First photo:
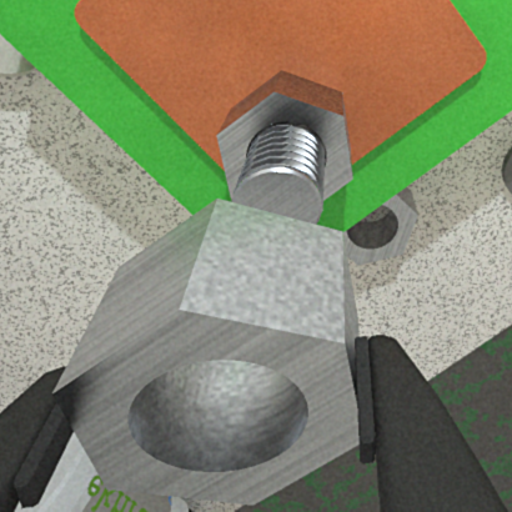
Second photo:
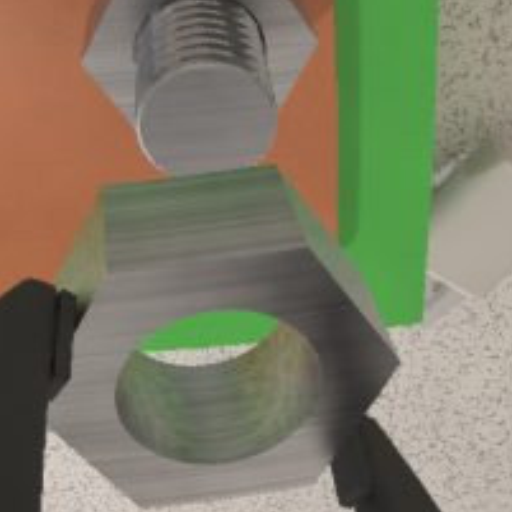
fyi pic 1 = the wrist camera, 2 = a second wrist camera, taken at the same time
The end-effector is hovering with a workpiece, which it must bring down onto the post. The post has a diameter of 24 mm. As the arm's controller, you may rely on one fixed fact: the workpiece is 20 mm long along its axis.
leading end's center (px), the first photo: (246, 293)
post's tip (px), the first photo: (276, 209)
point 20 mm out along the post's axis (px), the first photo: (265, 265)
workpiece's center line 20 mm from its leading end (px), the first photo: (221, 416)
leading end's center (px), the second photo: (200, 296)
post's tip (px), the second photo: (207, 126)
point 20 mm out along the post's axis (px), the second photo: (214, 198)
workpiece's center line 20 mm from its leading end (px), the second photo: (219, 390)
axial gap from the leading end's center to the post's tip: 34.5 mm
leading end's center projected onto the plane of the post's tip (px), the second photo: (191, 158)
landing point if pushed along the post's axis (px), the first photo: (271, 187)
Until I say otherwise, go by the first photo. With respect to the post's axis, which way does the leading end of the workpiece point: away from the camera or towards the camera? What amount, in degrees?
towards, 7°
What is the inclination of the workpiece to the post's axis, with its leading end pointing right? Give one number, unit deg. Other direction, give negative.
-1
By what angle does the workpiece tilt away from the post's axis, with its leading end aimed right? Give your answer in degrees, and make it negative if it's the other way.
-1
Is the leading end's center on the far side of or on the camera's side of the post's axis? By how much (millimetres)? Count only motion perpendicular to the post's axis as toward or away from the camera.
camera's side, 6.1 mm
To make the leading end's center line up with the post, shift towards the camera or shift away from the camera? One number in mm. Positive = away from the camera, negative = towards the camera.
+6.1
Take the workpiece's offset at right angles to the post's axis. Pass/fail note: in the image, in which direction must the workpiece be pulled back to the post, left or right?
Right
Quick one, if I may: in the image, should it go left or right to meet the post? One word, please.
right
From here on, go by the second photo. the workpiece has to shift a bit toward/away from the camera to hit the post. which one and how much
toward, 5.9 mm
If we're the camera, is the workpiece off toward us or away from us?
away from us
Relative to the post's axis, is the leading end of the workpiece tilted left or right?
left
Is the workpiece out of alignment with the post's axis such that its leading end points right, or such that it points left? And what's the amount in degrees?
left, 4°
